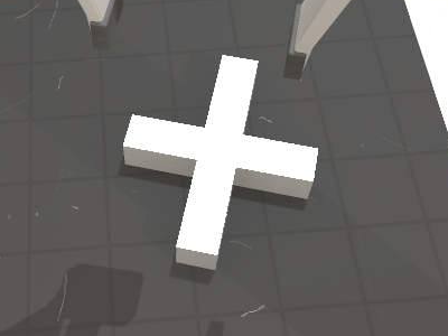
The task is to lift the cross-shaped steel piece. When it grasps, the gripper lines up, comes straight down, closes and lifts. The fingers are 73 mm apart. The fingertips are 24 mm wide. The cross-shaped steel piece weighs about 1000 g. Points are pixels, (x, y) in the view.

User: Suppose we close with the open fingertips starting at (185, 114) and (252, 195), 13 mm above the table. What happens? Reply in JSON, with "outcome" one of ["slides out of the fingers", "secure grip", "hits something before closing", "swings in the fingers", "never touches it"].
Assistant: {"outcome": "secure grip"}
